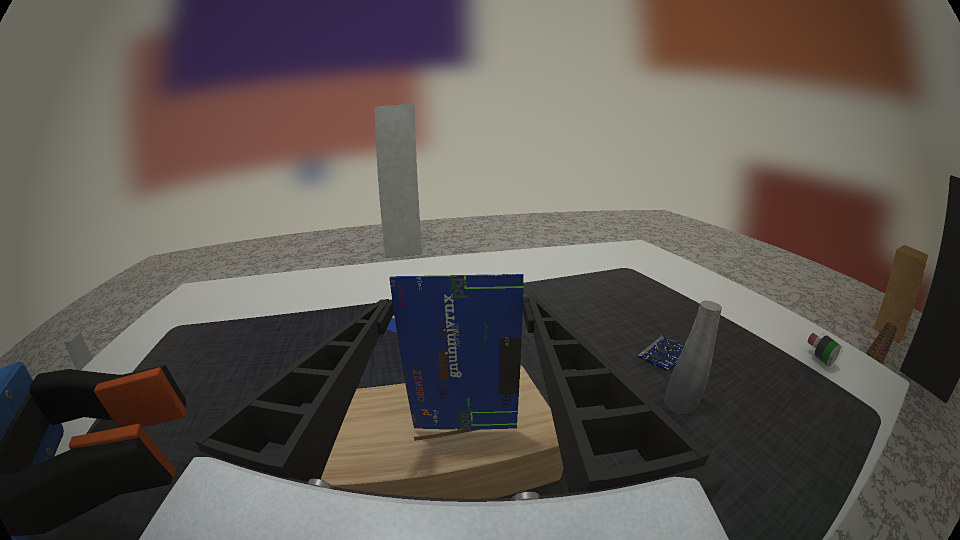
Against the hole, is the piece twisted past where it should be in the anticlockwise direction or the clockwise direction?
clockwise
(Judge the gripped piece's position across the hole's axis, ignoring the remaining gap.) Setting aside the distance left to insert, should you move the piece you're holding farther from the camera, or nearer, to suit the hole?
Farther
